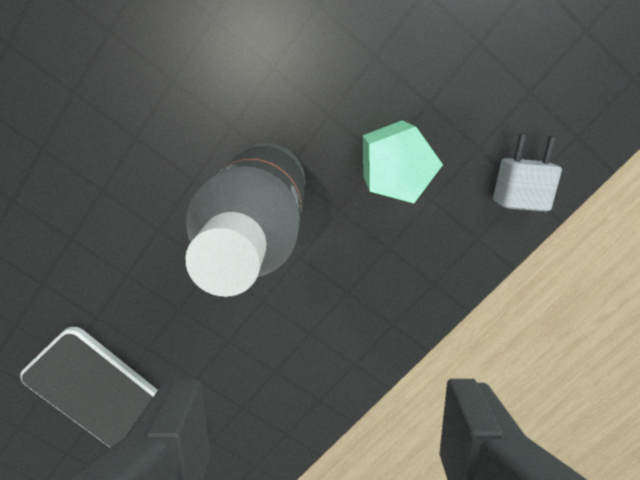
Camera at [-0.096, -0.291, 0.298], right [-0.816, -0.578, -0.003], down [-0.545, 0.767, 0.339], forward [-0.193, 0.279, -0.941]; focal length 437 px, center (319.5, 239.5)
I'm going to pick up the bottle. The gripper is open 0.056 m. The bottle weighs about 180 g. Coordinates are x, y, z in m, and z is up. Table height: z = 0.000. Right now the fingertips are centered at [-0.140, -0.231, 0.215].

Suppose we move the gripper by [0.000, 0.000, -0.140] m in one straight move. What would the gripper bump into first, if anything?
The bottle

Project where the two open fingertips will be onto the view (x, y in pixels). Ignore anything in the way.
[270, 230] and [374, 230]
